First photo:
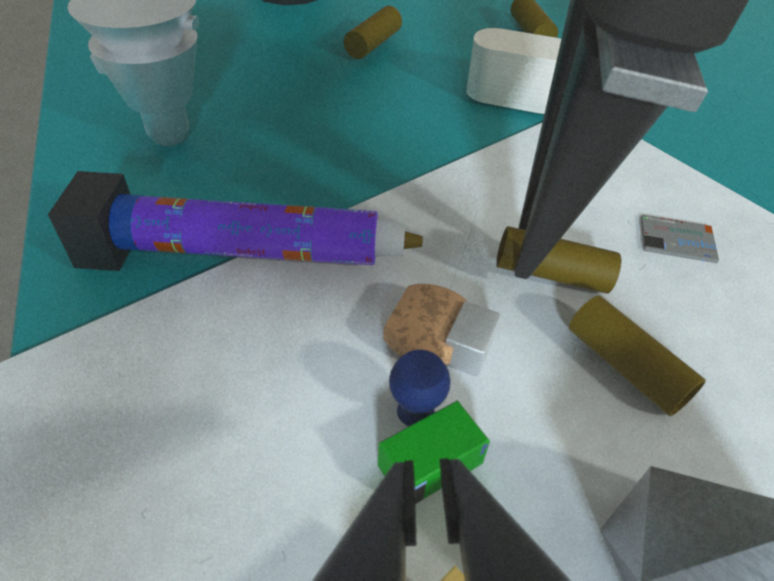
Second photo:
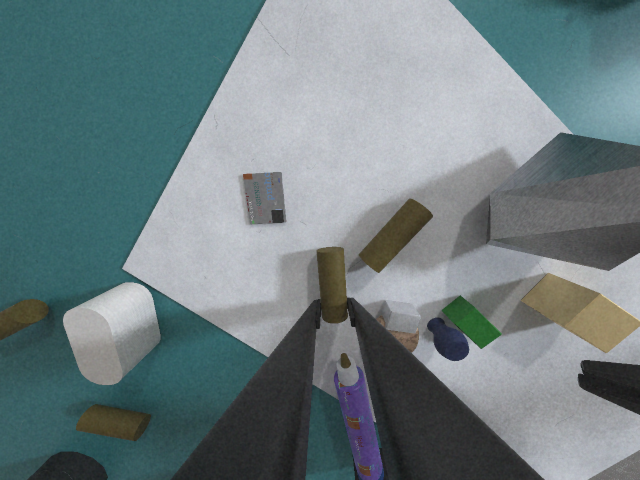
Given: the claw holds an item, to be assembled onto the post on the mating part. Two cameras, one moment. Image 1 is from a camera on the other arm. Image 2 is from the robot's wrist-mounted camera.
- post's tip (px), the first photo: [422, 241]
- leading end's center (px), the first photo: [501, 246]
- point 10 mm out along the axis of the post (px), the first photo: [446, 243]
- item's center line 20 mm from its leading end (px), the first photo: [548, 257]
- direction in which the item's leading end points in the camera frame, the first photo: [-0.97, -0.24, 0.03]
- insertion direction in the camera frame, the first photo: [-1.00, -0.07, 0.02]
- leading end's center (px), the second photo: [334, 316]
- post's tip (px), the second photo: [343, 355]
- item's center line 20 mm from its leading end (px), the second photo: [332, 288]
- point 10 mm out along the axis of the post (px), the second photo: [341, 344]
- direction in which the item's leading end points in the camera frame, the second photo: [0.08, 0.98, 0.16]
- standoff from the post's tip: 33.1 mm
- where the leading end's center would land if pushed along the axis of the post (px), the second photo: [343, 355]
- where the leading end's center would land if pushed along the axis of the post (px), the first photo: [422, 241]
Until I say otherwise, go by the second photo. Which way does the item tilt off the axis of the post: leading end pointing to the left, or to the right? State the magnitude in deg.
left, 8 degrees
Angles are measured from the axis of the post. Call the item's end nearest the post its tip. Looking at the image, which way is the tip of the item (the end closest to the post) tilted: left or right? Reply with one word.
left
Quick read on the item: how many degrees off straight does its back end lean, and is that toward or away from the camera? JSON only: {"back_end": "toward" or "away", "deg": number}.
{"back_end": "away", "deg": 5}
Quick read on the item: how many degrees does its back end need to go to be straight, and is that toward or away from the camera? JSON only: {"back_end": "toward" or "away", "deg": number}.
{"back_end": "toward", "deg": 5}
